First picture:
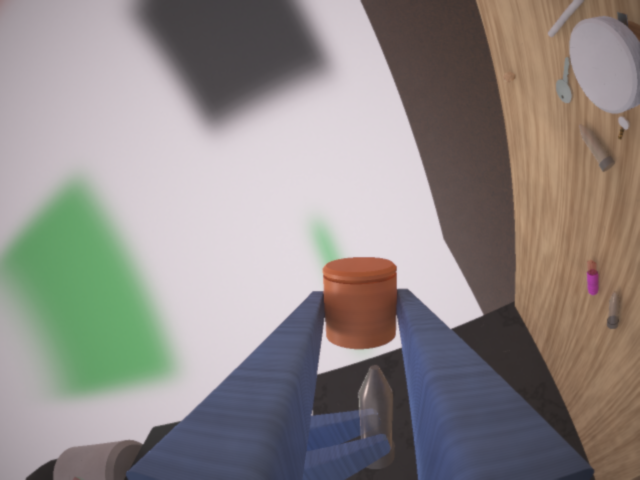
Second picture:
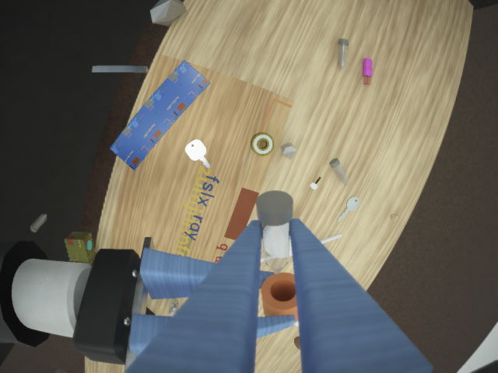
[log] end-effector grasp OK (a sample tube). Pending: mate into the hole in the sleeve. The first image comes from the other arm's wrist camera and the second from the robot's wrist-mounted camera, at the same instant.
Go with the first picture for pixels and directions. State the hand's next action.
Swing the sample tube's back end 2° left, pivoting on its leading end. Move the sample tube 5.2 mm left and 2.5 mm to the far side. Then push it straight in.
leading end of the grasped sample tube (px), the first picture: (374, 367)
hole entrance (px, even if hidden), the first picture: (361, 333)
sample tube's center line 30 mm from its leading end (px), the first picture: (376, 424)
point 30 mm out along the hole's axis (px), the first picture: (361, 396)
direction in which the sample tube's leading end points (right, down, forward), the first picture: [-0.09, -0.98, -0.16]
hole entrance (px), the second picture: (283, 290)
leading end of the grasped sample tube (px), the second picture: (277, 271)
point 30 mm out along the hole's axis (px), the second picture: (283, 261)
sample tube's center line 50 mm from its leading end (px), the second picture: (274, 202)
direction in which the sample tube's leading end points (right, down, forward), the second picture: [0.09, 0.82, 0.57]
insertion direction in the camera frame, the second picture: [0.09, 0.79, 0.60]
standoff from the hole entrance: 13.8 mm
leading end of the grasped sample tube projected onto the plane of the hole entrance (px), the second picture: (277, 284)
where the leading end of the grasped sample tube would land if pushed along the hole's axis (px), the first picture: (374, 335)
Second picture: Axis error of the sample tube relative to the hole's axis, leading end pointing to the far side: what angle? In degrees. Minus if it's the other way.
-2
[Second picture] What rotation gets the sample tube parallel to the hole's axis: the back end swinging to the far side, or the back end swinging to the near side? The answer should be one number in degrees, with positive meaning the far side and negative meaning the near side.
-2
